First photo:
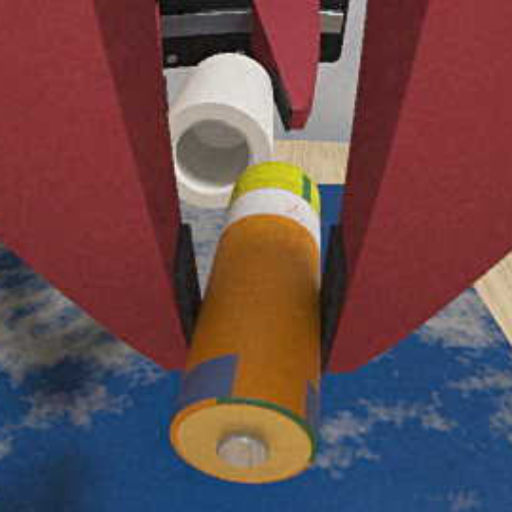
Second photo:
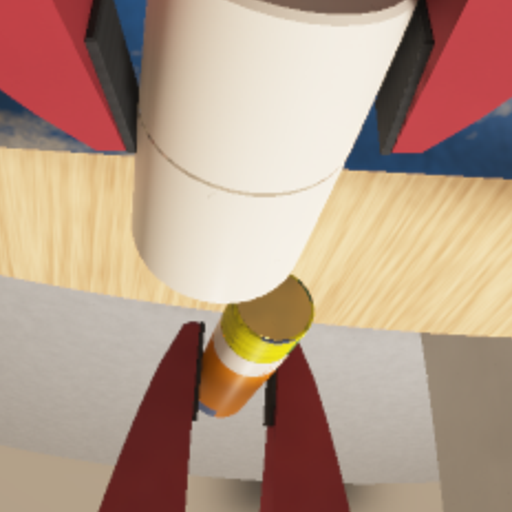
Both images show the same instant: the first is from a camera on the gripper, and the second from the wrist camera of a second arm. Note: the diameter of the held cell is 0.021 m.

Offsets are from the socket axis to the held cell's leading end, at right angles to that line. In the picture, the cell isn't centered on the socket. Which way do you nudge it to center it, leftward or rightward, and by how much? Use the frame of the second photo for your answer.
Leftward, 18 mm

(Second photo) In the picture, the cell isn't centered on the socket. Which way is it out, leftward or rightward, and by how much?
Rightward, 18 mm

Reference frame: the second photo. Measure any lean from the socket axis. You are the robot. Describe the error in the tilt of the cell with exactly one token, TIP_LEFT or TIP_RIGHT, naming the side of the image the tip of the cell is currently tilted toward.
TIP_RIGHT

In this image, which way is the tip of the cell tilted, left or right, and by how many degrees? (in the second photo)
Right, 3 degrees
